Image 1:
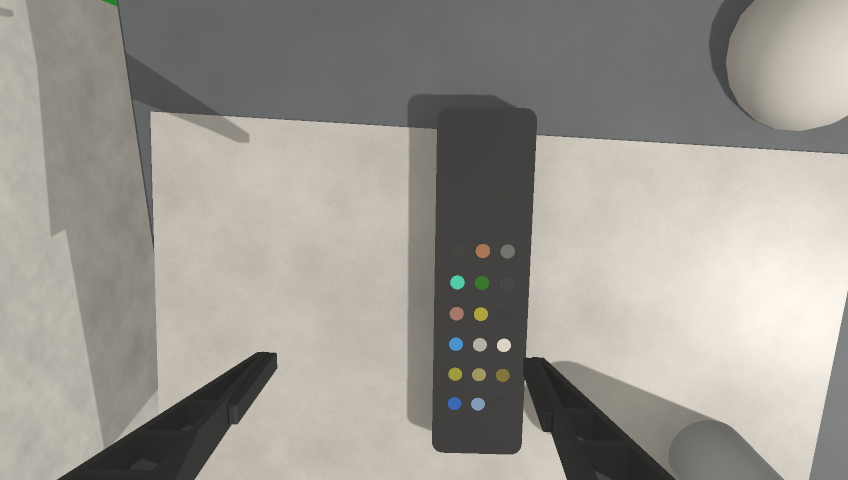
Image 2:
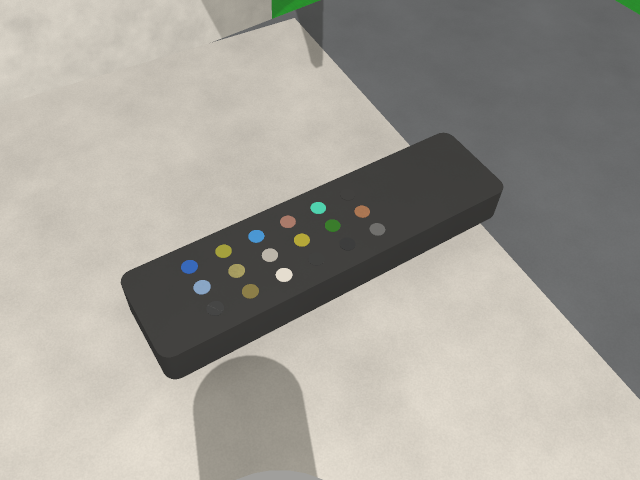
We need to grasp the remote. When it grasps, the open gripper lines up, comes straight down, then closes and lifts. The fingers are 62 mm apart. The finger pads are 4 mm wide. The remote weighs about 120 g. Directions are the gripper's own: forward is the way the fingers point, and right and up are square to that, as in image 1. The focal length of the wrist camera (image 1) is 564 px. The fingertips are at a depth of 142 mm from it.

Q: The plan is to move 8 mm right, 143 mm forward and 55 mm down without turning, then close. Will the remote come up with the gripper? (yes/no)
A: no

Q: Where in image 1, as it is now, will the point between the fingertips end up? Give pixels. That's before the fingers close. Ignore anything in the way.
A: [435, 354]

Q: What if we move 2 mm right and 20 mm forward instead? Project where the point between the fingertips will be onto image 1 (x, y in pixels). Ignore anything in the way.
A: [411, 335]

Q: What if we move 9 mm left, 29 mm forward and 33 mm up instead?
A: [377, 215]

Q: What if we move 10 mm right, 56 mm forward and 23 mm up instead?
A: [441, 235]

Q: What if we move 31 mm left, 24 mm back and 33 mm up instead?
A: [236, 253]

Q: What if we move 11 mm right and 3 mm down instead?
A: [441, 374]

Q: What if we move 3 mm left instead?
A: [386, 362]

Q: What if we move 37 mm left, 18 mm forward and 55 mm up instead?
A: [266, 139]
